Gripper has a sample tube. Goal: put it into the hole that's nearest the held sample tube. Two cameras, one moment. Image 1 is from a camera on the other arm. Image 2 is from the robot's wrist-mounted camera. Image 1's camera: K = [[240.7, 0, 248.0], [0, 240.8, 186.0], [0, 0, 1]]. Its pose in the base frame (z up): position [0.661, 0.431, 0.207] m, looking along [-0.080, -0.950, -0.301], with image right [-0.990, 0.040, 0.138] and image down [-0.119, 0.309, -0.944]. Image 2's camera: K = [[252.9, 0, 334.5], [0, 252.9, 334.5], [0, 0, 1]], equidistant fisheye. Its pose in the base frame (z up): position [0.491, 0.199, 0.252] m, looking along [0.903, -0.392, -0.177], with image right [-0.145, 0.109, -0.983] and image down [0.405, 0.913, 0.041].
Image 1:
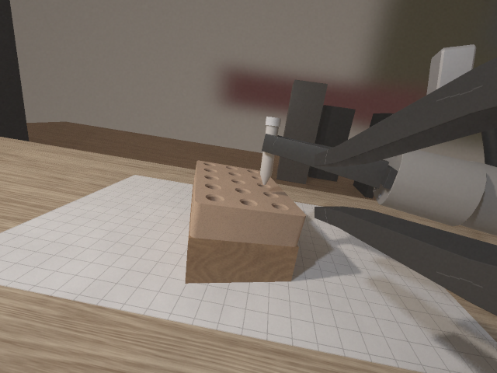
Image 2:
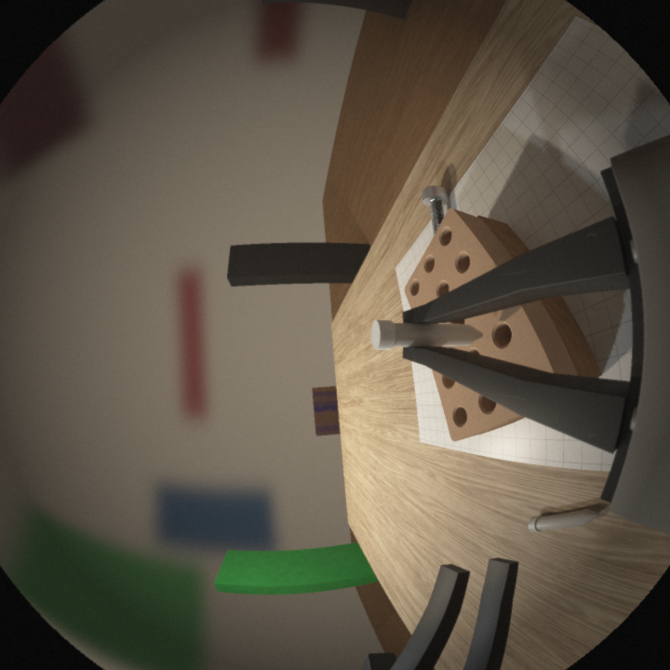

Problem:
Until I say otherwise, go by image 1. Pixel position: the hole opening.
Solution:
(271, 194)
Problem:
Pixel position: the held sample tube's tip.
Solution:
(264, 184)
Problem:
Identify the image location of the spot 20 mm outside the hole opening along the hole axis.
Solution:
(274, 179)
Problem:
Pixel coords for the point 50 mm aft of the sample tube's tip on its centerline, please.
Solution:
(270, 143)
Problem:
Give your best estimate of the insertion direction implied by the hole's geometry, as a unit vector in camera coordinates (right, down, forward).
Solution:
[-0.21, 0.94, 0.28]
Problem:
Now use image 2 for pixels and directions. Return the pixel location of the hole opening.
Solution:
(501, 334)
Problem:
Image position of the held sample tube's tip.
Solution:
(481, 334)
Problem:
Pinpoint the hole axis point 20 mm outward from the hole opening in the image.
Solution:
(483, 334)
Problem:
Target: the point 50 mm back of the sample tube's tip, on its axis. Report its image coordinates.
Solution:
(420, 335)
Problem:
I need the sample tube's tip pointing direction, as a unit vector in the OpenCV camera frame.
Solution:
[0.99, 0.00, 0.14]
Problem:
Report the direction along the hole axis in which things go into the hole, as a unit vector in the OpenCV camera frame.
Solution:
[0.97, 0.00, 0.24]
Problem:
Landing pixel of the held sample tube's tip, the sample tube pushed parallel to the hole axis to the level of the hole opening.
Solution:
(490, 334)
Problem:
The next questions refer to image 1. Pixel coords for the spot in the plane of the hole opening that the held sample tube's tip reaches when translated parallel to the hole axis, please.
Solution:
(262, 192)
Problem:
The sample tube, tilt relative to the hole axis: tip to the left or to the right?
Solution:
Right
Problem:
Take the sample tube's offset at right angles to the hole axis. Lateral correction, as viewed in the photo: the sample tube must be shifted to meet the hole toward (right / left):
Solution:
Right
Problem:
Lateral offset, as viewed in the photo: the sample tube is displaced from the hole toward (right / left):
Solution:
Left
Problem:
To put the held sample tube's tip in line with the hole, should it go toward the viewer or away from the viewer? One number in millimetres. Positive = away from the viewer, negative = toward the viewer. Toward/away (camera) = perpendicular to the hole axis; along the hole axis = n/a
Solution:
-2.4
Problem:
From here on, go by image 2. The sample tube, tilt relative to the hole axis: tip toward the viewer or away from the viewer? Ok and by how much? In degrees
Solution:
Toward, 6°
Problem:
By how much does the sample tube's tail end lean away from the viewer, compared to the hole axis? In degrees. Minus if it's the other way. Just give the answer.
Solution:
+6
